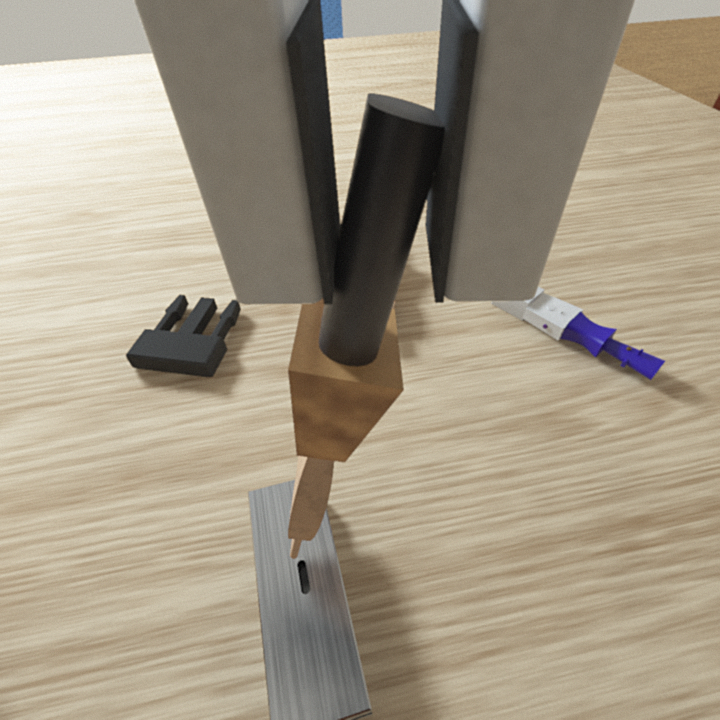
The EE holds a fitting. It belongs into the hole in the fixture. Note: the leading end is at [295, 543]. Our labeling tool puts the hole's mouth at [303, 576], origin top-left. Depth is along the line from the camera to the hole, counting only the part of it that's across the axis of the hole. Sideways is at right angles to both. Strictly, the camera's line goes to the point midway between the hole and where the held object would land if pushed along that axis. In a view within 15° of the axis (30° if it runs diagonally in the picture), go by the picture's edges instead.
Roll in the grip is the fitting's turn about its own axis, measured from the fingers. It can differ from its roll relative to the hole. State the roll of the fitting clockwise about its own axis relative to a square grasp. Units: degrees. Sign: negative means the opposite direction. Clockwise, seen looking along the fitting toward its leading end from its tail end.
-2
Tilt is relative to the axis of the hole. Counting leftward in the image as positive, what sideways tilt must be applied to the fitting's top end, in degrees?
17°
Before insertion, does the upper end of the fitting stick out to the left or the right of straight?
right
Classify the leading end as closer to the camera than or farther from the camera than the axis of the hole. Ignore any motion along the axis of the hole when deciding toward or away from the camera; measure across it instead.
farther
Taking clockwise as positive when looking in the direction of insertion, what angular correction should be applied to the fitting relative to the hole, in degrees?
-16°
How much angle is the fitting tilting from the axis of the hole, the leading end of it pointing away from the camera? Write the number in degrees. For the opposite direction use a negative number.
-1
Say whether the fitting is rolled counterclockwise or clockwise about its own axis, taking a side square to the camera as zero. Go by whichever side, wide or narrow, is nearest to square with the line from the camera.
counterclockwise
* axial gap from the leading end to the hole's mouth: 12.1 mm
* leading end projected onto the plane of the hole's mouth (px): [302, 560]
